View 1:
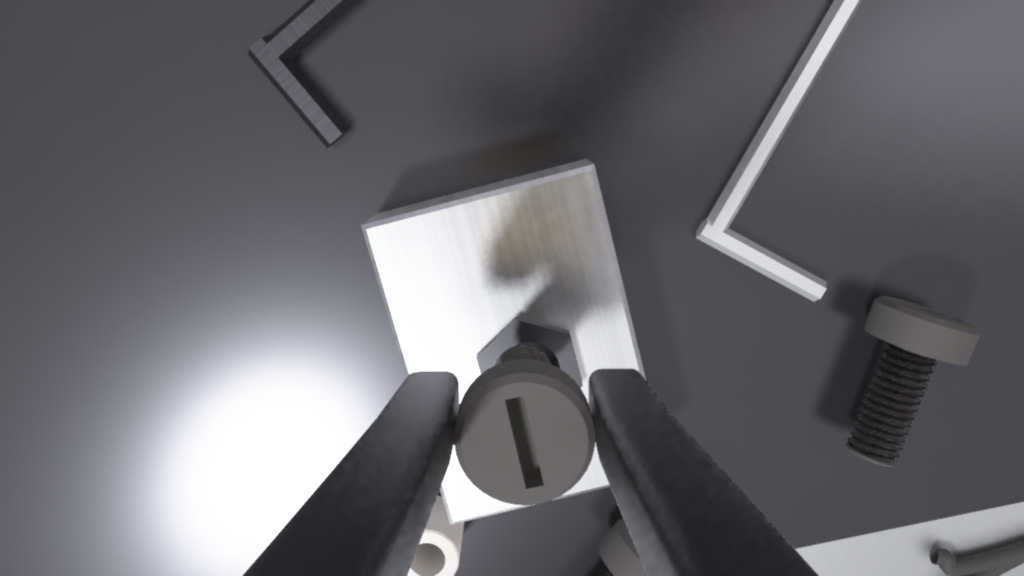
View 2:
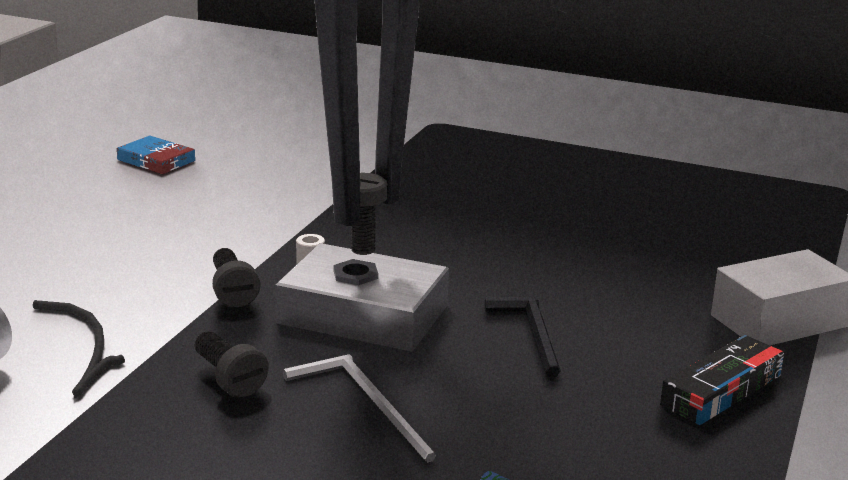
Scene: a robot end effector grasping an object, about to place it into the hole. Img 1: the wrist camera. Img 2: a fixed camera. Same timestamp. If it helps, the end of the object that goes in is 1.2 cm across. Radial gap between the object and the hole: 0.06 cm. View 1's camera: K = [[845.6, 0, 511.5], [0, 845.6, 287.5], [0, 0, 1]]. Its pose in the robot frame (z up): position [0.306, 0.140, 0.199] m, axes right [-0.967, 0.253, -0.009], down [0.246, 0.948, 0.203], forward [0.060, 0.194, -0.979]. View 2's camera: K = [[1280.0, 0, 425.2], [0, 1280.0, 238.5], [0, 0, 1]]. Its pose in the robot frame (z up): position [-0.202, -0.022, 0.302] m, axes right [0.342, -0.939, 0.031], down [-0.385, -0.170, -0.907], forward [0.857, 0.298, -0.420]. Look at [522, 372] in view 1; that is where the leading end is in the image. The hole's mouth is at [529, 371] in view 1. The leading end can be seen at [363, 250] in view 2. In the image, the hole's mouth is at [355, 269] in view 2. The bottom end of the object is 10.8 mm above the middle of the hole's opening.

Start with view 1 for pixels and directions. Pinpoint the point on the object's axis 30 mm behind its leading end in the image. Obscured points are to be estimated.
[524, 428]
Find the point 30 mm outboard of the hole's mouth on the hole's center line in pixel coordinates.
[531, 421]
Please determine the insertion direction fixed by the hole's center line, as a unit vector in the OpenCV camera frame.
[0.01, -0.20, 0.98]
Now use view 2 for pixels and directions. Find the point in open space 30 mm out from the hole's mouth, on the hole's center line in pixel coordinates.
[356, 213]
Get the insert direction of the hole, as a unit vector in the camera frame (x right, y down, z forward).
[-0.03, 0.91, 0.42]
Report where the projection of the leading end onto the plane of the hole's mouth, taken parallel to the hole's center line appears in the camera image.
[363, 270]
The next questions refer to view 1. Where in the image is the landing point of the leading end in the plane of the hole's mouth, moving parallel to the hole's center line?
[522, 356]
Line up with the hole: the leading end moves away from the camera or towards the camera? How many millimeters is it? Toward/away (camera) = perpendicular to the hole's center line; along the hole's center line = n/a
Away, 3 mm
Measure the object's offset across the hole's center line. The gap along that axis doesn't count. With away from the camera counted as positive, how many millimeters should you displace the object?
3 mm
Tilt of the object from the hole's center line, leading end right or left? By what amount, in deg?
0°
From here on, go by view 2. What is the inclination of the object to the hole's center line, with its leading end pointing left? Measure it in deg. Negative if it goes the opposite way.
-1
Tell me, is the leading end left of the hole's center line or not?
No
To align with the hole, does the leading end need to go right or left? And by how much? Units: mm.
Left, 4 mm
